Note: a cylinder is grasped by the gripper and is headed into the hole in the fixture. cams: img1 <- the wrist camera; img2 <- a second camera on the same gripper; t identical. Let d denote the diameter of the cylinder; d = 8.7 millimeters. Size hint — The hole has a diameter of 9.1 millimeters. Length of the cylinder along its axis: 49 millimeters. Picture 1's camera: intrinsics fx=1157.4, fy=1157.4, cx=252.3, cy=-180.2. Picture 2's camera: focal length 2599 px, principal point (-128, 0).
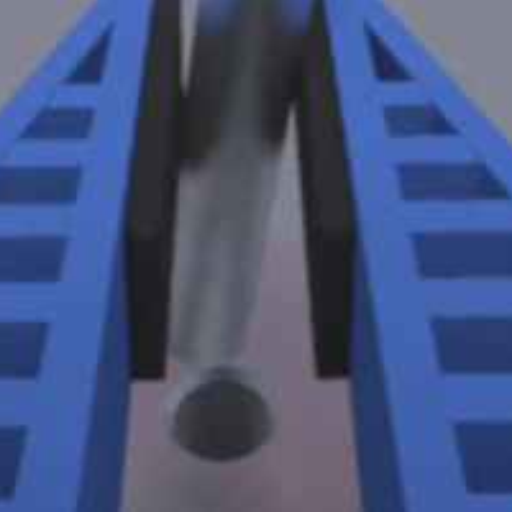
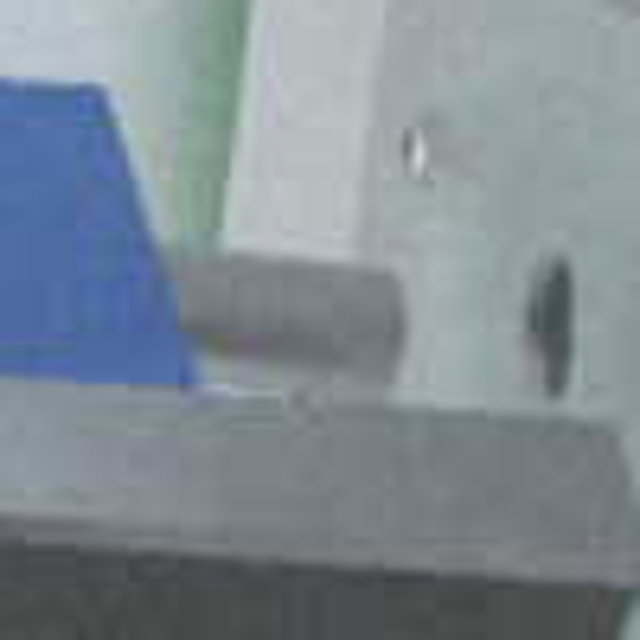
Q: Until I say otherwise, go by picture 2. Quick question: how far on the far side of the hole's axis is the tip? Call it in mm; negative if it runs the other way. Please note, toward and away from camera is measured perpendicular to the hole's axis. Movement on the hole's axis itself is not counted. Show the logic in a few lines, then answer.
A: Picture 2: tip at (379, 336), hole at (548, 328)
Picture 1: tip at (200, 325), hole at (221, 412)
Let g be the gap along the axis, d the offset away from picture 2's camera, and s the offset downward in picture 2
s ≈ 1.3 mm
In picture 2 it looks 10.4 mm out along the axis: 0.96 g + 0.28 d = 10.4
In picture 1 it looks -1.8 mm across the axis (right is positive): -0.68 d - 0.74 s = -1.8
Solving: g = 10.5 mm, d = 1.2 mm
=> 1.2
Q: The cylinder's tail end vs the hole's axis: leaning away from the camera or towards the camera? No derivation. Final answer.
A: Towards
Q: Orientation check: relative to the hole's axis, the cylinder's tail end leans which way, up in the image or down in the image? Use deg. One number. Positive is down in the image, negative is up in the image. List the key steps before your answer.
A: Tip at (379, 336)
10 mm back along its center line: (230, 318)
If it were straight, that would be at (224, 324)
The difference has a component of 7.1 px up in the image
At about 15.83 px/mm, that's 7.1 / 15.83 = 0.4 mm
Its tail end leans asin(0.4 / 10) = 2° that way, so its tip points down in the image
=> -2
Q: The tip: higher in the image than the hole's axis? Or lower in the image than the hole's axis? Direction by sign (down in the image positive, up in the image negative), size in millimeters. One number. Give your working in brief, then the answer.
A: Tip at (379, 336), hole at (548, 328)
Gap along the axis ≈ 10.5 mm
Pushed straight in, it lands at (541, 348)
Its miss has a component of 20.2 px down in the image
Scale that way ≈ 15.78 px/mm
Offset = 20.2 / 15.78 = 1.3 mm
=> 1.3
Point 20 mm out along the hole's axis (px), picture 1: (219, 240)
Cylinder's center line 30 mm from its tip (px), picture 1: (245, 56)
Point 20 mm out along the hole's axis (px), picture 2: (235, 305)
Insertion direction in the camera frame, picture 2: [1.00, 0.08, 0.02]
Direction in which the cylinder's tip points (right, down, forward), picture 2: [0.98, 0.14, 0.17]
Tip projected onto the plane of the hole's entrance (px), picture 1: (202, 412)
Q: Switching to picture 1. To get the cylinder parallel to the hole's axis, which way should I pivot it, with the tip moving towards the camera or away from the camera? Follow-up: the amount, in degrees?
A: Towards, 5°
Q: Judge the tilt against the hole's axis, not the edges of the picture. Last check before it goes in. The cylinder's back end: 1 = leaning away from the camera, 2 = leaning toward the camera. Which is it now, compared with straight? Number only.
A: 2
